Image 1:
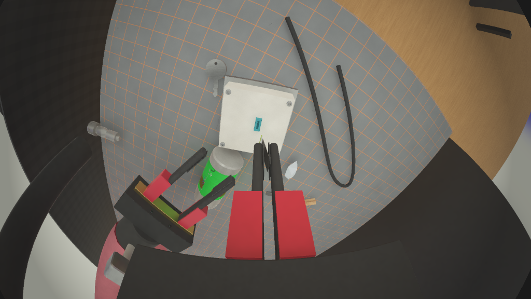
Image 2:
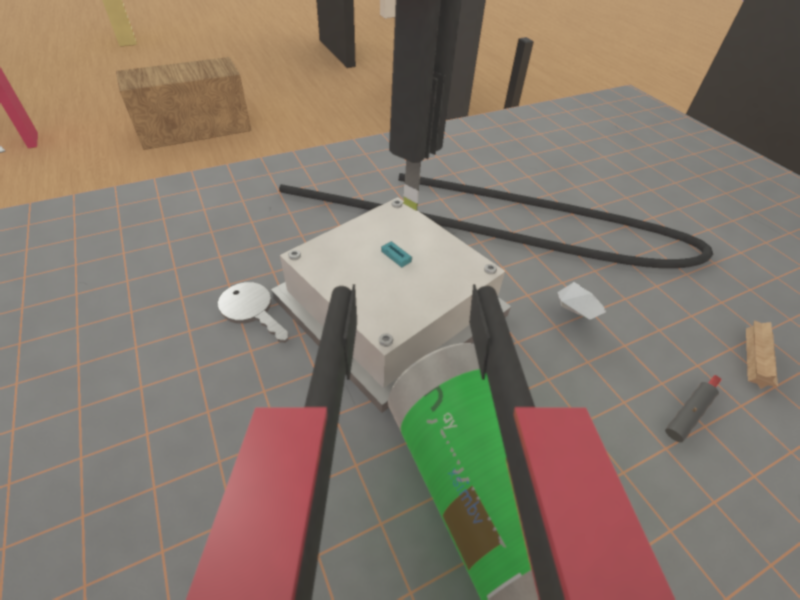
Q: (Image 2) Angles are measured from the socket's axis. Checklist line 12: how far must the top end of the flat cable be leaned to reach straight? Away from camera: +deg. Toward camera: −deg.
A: -12°
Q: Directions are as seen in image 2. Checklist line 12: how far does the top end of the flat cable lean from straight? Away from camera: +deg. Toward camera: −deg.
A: 12°
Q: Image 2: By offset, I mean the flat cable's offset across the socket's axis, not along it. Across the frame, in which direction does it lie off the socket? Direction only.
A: right
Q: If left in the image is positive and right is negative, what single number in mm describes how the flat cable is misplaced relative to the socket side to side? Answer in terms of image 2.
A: -5.4 mm
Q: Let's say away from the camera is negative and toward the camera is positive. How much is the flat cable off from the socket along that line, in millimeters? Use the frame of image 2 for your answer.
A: -1.8 mm
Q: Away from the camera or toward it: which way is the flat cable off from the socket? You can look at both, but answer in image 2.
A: away
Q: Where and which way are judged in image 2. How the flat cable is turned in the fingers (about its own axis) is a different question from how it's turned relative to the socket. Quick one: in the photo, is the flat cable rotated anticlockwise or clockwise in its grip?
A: It's rotated clockwise in its grip.
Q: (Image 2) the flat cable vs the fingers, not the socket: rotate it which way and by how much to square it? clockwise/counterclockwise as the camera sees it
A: counterclockwise, 15°
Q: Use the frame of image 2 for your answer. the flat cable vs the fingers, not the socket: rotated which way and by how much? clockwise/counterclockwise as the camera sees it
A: clockwise, 15°
